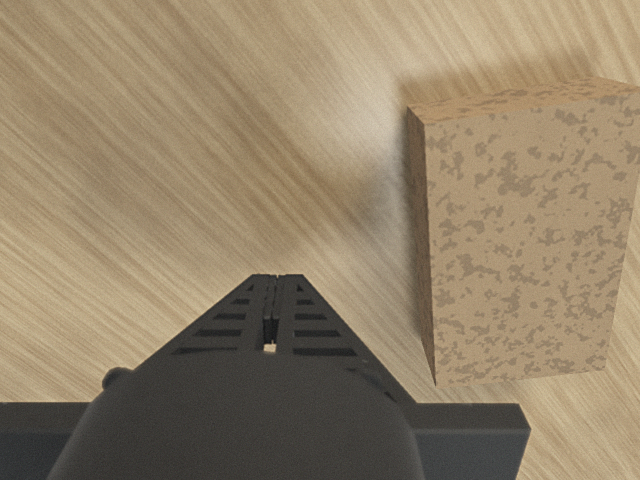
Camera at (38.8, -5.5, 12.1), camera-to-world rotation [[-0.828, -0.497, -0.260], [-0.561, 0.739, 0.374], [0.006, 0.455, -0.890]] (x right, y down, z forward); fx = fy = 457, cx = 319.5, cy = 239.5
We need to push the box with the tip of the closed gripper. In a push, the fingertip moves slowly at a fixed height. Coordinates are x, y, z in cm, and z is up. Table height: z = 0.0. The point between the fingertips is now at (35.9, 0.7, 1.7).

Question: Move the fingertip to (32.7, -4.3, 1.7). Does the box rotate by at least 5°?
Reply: Yes.
